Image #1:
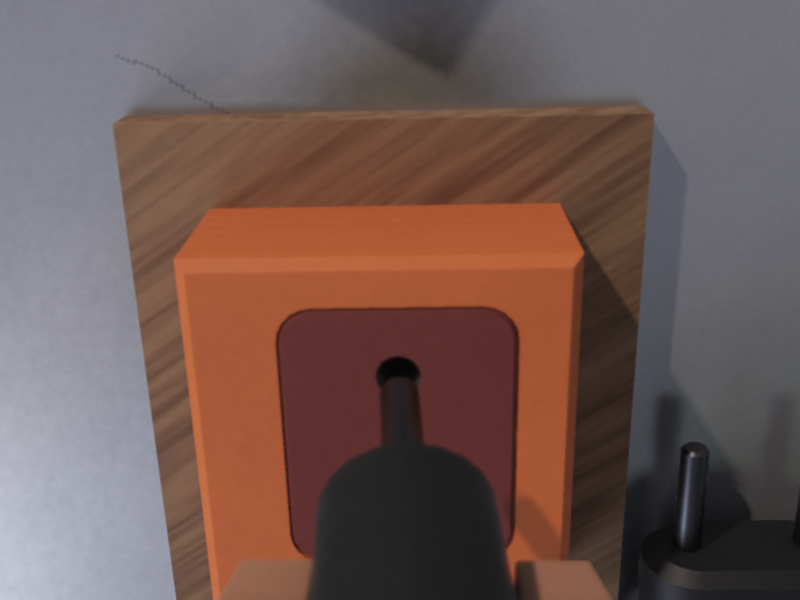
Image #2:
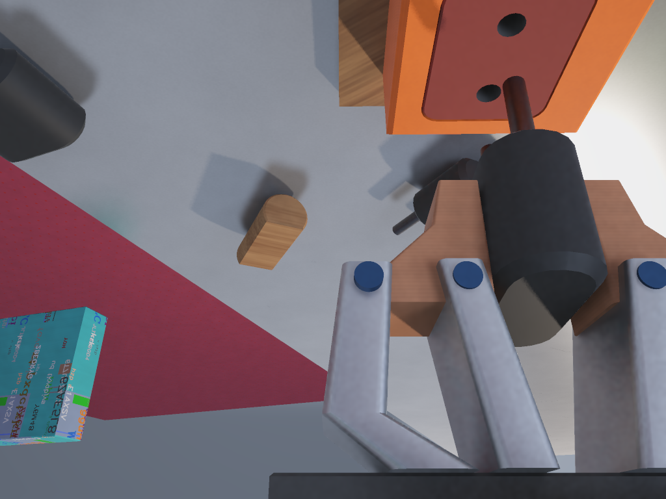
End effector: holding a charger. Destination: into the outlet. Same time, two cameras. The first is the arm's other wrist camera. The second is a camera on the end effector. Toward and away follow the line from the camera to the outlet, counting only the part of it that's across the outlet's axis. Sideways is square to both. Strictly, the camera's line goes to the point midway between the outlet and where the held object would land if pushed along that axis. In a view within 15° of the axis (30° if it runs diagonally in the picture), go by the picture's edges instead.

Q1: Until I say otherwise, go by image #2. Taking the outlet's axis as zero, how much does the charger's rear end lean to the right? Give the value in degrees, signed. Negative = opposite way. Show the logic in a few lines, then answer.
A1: Tip at (500, 118)
30 mm back along its center line: (519, 232)
If it were straight, that would be at (524, 238)
The difference has a component of 3.5 px to the left
At about 5.66 px/mm, that's 3.5 / 5.66 = 0.6 mm
Its rear end leans asin(0.6 / 30) = 1° that way, so its tip points to the right
Answer: -1
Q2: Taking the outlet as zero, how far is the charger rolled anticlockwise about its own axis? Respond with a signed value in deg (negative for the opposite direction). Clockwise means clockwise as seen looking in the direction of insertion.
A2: -1
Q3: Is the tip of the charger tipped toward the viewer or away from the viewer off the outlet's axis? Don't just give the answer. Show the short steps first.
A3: If it were straight, the charger would be seen about 50° from end-on
It's seen about 45° from end-on
Its rear end leans 50 - 45 = 5° toward the viewer, so its tip points away from the viewer
Answer: Away
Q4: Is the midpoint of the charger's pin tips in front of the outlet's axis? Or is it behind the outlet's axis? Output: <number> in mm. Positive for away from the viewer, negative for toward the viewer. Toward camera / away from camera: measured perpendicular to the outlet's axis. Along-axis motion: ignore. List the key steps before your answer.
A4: Image #2: tip at (500, 118), outlet at (499, 61)
Image #1: tip at (399, 461), outlet at (399, 442)
Let g be the gap along the axis, d the offset away from image #2's camera, and s the offset to the right in image #2
s ≈ -2.1 mm
In image #2 it looks 11.4 mm out along the axis: 0.7 g + 0.71 d + 0.01 s = 11.4
In image #1 it looks 2.2 mm out along the axis: 0.51 g - 0.78 d + 0.37 s = 2.2
Solving: g = 12.1 mm, d = 4.1 mm
Answer: +4.1
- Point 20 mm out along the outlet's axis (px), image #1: (396, 535)
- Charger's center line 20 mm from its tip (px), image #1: (407, 583)
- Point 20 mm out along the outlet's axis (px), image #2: (514, 132)
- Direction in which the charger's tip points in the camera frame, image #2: [0.06, -0.84, 0.54]
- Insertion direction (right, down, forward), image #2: [0.00, -0.88, 0.48]
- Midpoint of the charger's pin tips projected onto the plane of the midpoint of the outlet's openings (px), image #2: (492, 77)
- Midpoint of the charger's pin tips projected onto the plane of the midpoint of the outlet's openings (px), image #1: (401, 410)
